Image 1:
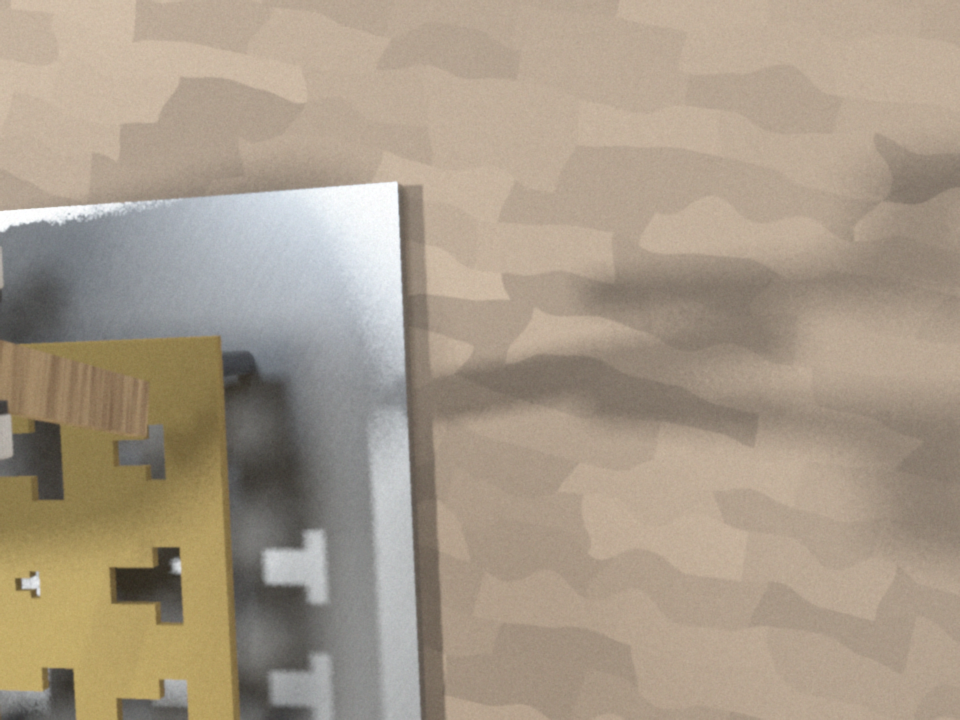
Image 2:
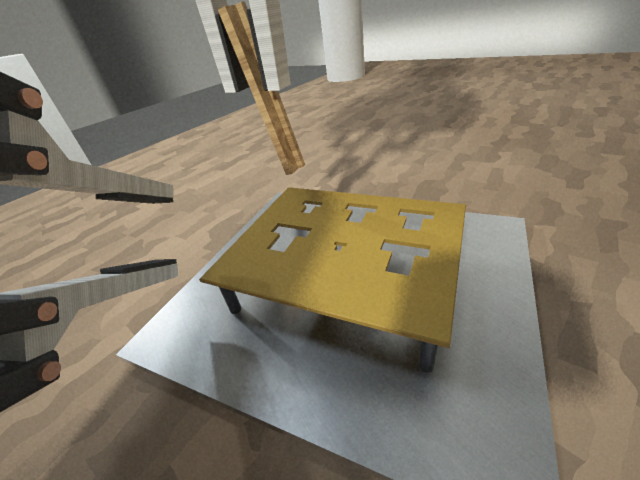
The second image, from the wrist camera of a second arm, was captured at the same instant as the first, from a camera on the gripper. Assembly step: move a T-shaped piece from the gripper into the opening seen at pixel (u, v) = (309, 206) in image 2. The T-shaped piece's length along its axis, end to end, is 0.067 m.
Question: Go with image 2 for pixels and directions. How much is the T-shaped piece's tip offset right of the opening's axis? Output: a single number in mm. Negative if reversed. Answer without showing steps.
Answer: -4.3

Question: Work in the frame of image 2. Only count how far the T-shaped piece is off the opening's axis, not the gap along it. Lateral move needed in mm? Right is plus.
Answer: 4.3 mm

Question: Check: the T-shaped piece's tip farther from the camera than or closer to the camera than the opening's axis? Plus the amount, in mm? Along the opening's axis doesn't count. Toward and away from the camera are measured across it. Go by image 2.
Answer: 10.6 mm farther

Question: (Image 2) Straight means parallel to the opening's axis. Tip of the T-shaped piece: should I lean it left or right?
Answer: Left.

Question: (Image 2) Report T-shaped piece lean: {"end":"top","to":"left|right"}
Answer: {"end":"top","to":"left"}

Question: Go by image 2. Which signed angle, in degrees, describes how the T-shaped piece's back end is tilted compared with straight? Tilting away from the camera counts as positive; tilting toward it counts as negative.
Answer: +6°

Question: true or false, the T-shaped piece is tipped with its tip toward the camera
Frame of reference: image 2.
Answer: true

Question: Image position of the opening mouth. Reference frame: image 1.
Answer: (138, 453)

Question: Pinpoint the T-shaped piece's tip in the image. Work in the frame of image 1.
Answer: (123, 409)

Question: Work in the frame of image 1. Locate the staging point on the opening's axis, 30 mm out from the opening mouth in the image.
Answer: (35, 478)

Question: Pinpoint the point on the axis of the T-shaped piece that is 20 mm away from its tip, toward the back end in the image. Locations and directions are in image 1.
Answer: (49, 393)

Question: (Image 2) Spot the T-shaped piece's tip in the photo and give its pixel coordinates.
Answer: (293, 170)

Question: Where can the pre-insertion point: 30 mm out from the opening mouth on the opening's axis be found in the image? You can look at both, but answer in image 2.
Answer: (298, 147)

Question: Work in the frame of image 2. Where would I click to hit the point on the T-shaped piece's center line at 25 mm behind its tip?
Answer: (273, 118)

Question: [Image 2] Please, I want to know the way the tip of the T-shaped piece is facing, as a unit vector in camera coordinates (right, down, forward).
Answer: [0.31, 0.81, 0.50]

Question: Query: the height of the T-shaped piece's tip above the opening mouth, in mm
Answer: 15.4

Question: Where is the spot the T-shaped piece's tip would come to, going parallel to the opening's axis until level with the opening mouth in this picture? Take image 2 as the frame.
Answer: (299, 197)

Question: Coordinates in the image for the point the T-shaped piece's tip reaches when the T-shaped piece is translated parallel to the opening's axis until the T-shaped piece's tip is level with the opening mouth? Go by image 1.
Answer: (169, 402)
